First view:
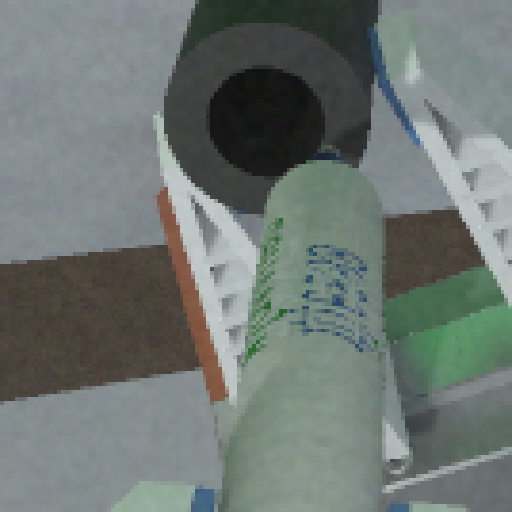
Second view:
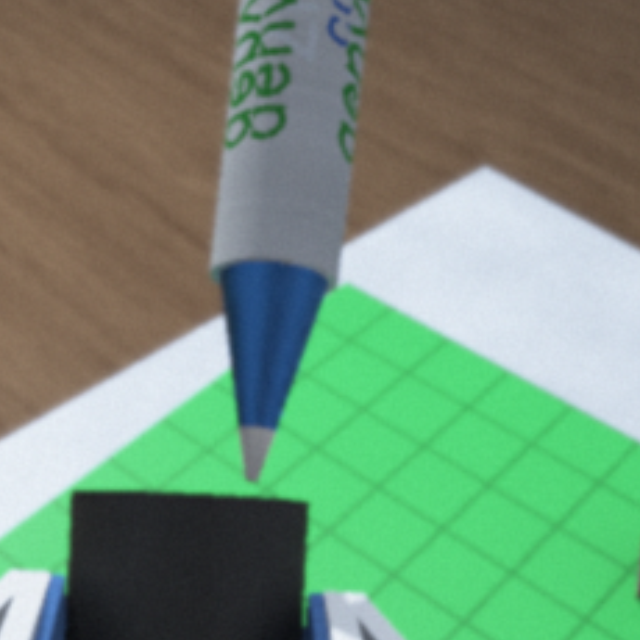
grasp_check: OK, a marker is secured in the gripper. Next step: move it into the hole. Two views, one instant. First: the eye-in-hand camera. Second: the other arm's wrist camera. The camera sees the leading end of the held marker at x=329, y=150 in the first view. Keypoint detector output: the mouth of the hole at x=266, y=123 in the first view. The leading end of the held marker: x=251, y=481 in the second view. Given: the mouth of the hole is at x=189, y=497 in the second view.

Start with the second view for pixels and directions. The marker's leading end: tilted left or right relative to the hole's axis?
left
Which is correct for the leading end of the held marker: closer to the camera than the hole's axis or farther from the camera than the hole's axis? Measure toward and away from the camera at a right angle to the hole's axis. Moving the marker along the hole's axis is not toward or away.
closer
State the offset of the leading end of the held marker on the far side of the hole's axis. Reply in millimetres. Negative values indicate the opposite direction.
-5.0
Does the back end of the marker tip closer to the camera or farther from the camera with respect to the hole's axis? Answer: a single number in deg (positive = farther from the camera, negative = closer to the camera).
4.6
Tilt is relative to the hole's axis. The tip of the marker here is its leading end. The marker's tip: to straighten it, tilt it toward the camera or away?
Away, by 4.6°.
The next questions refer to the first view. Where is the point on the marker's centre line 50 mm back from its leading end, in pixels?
x=313, y=356
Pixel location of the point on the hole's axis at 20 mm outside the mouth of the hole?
x=248, y=206
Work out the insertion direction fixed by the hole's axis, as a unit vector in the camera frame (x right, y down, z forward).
[0.08, -0.63, 0.77]
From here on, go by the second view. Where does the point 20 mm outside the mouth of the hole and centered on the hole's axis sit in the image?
x=199, y=294
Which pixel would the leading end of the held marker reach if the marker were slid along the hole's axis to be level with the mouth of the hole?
x=250, y=497
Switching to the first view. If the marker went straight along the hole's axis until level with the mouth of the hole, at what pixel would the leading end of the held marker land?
x=330, y=144
